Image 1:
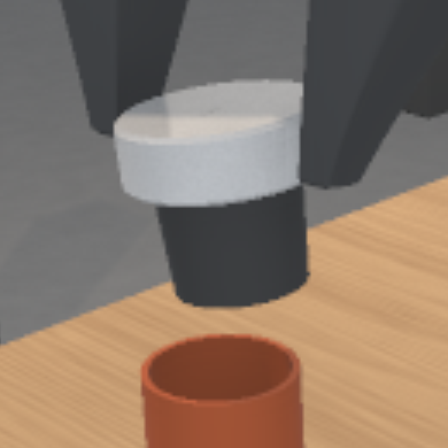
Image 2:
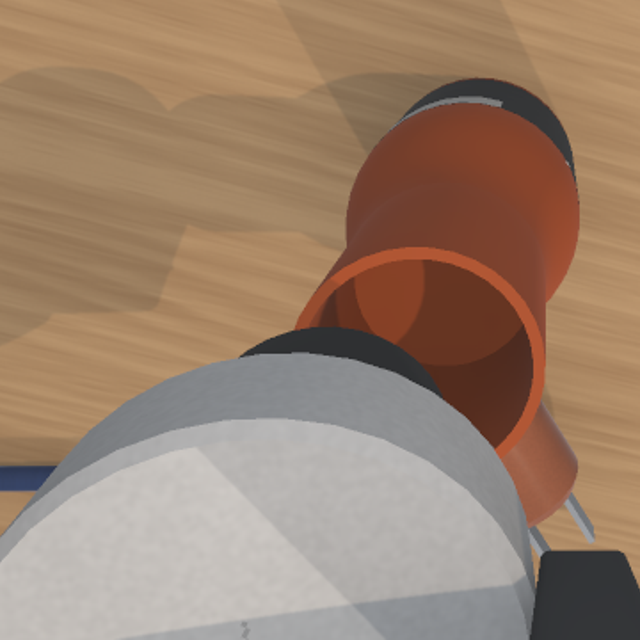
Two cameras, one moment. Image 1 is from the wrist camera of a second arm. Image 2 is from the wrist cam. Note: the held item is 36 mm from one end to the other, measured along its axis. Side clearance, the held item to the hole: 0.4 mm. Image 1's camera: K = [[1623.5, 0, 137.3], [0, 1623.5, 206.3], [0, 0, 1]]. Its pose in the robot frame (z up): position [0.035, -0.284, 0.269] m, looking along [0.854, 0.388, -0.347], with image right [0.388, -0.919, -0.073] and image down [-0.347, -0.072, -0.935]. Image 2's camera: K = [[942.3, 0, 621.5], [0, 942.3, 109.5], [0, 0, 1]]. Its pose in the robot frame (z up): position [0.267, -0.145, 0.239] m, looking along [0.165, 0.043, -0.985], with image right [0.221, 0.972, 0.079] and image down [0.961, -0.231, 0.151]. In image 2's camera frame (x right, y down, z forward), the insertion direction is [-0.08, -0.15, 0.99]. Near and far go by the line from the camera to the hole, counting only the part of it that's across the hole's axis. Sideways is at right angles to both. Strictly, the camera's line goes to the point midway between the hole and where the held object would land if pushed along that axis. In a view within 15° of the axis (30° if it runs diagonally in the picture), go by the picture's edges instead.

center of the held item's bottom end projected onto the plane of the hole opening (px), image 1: (247, 376)
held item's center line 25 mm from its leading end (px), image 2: (281, 598)
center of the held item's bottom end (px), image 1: (241, 282)
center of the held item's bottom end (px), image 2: (324, 446)
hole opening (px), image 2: (417, 370)
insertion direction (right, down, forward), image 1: [0.07, 0.93, 0.35]
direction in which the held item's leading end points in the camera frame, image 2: [-0.17, -0.14, 0.98]

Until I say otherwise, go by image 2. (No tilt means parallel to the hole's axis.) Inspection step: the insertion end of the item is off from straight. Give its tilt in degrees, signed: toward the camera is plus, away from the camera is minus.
-2°

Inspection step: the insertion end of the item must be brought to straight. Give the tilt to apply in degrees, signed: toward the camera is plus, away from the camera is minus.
2°

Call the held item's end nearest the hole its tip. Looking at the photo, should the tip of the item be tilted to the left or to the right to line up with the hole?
To the right.

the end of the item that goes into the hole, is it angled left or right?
left
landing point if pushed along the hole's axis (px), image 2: (361, 365)
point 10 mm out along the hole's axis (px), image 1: (217, 323)
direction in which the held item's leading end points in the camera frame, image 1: [0.15, 0.94, 0.30]
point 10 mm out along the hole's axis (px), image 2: (406, 406)

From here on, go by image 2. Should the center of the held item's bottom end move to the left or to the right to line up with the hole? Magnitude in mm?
right, 6.8 mm

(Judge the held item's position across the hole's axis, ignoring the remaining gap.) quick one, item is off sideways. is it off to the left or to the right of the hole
to the left
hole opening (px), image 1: (220, 367)
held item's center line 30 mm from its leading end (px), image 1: (221, 137)

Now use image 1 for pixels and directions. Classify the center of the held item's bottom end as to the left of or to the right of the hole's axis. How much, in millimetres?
right, 5.3 mm

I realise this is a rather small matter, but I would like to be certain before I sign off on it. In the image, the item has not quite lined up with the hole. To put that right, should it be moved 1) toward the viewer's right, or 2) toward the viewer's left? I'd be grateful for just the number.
2
